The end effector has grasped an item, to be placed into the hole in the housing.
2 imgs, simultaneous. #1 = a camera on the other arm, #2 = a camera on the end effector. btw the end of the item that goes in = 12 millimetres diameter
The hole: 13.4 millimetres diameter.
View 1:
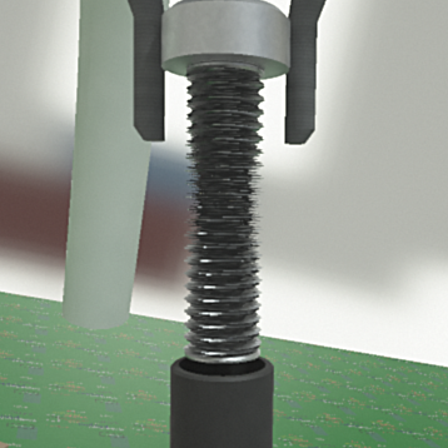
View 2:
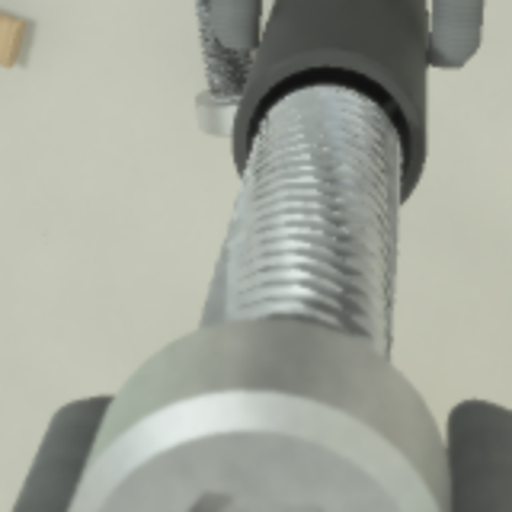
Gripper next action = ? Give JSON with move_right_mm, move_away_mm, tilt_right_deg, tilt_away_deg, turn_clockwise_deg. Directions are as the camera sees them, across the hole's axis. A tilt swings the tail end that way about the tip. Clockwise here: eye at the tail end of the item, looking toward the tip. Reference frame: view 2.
{"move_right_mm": 0.0, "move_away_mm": 0.0, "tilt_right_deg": 0, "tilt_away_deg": 0, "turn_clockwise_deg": 0}
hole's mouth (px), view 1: (222,363)
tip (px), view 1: (222,354)
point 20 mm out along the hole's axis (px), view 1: (223,233)
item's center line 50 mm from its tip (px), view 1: (226,17)
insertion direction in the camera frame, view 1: [-0.02, 1.00, 0.09]
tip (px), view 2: (327,152)
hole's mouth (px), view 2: (328,145)
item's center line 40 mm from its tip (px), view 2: (276,452)
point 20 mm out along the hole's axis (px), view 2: (308,263)
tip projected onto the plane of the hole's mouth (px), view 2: (328,145)
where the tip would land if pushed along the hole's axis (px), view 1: (222,363)
